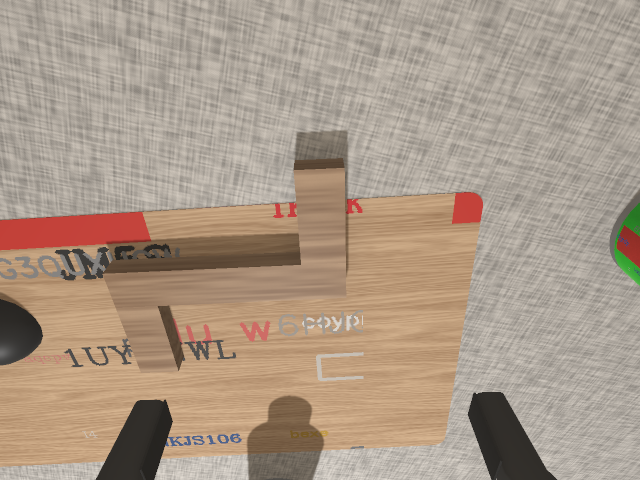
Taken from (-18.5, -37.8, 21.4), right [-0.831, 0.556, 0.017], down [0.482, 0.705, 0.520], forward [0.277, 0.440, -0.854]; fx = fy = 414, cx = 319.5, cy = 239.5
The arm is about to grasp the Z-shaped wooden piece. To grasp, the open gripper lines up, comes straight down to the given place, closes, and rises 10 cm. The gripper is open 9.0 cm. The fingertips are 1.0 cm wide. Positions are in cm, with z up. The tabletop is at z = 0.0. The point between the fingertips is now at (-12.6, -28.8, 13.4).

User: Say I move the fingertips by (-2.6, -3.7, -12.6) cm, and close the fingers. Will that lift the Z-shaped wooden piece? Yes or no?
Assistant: No

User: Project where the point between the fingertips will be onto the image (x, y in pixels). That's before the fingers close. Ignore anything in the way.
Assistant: (318, 132)

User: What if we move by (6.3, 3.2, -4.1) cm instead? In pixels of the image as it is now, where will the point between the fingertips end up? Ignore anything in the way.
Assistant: (244, 418)

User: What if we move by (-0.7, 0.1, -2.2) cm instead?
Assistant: (338, 344)

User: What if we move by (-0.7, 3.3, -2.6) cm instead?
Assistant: (382, 387)
